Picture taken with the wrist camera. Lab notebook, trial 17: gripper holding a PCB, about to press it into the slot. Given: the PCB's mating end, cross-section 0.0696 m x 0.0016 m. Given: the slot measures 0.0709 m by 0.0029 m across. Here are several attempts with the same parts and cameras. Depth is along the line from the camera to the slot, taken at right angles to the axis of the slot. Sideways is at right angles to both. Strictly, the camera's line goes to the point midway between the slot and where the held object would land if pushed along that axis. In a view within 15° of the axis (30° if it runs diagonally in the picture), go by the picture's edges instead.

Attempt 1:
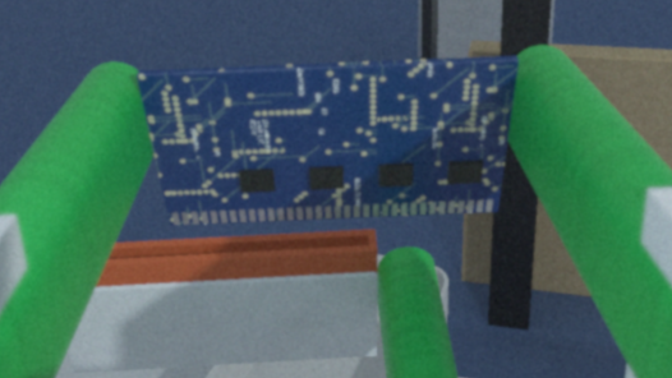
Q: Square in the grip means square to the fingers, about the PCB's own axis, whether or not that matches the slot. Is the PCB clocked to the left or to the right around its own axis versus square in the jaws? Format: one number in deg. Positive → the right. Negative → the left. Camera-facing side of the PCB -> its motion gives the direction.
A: 0

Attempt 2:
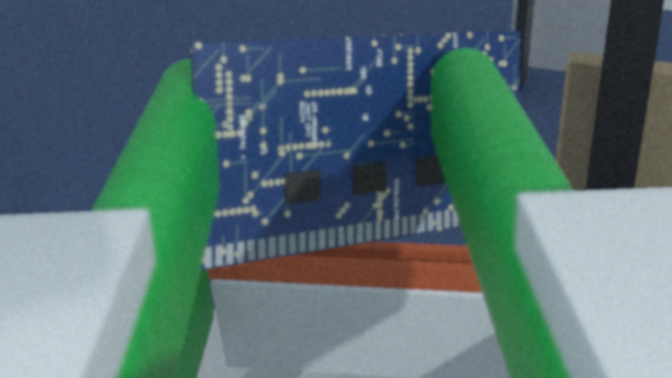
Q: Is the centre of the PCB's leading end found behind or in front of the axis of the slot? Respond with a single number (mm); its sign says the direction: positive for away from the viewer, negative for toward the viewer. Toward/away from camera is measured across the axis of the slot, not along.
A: -4.3
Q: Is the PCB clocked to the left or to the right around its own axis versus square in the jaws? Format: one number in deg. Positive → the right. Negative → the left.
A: 25

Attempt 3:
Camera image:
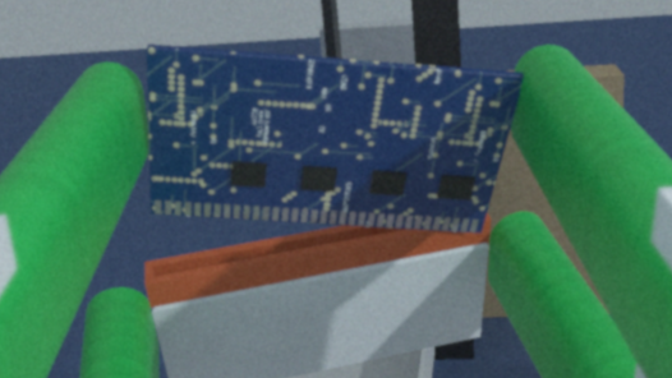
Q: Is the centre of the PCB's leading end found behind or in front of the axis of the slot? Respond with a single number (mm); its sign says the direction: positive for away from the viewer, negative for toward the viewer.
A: 0.2
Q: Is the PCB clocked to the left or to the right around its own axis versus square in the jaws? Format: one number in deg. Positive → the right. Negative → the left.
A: 0

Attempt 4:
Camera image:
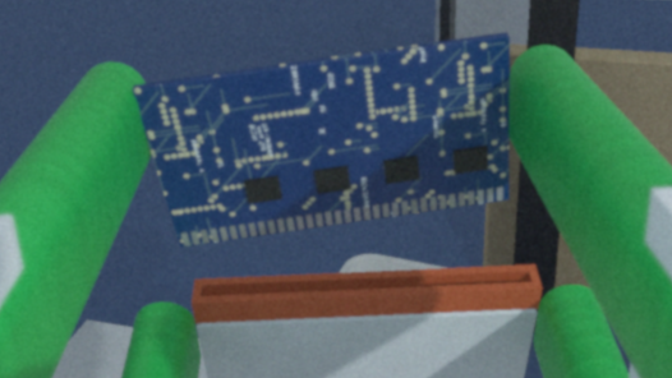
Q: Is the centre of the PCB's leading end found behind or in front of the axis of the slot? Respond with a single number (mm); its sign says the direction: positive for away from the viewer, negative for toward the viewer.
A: 5.6
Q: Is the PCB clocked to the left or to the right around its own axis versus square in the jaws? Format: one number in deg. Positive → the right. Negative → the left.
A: 3

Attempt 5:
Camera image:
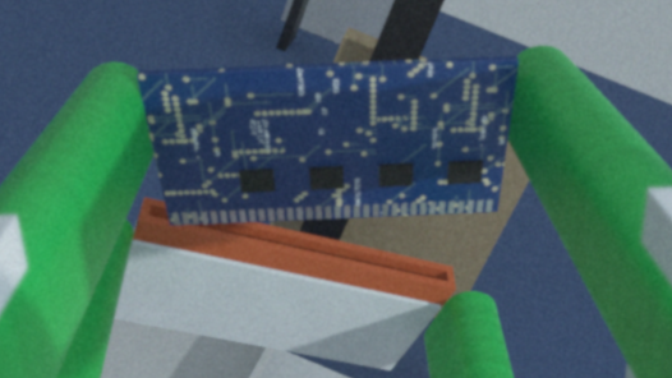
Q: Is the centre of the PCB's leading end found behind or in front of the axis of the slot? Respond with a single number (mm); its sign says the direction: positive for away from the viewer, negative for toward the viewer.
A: -1.3
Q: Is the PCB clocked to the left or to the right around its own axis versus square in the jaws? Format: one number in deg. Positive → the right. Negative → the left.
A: 0

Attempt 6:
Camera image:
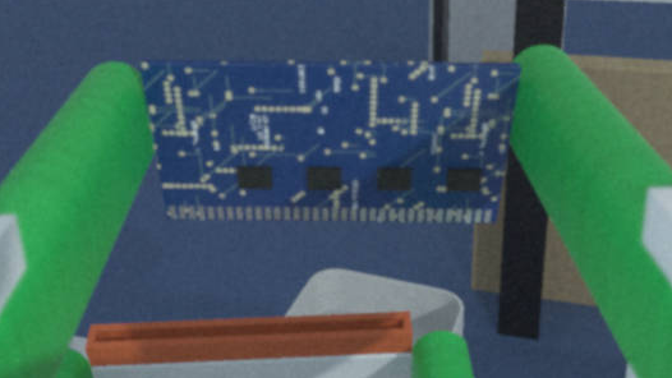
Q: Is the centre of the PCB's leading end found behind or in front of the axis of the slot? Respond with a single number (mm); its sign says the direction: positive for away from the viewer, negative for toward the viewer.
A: 3.1
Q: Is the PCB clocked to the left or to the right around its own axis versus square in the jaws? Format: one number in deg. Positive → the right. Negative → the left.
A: -3
